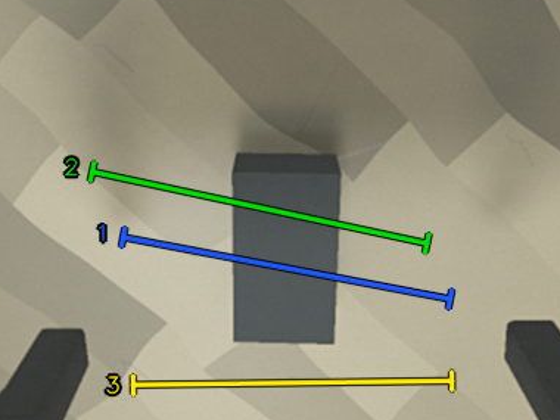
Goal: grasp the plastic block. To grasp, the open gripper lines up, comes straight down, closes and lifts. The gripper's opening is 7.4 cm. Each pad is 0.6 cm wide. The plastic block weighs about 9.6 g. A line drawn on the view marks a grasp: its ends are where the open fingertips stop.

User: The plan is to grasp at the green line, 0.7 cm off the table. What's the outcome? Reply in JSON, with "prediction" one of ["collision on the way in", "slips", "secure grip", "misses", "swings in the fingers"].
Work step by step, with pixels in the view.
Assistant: Open fingertips: [92, 171] and [427, 243]
Way in: clear.
The fingers overlap it by 0.5 cm from their tips.
Width at the pads: 2.4 cm
Once gripped, the pads press on it about 15° from head-on.
Weight: about 9.6 g
Center of mass: [284, 247], 0.9 cm horizontally from the middle of where it's gripped
The pads can hold that.
Answer: {"prediction": "secure grip"}
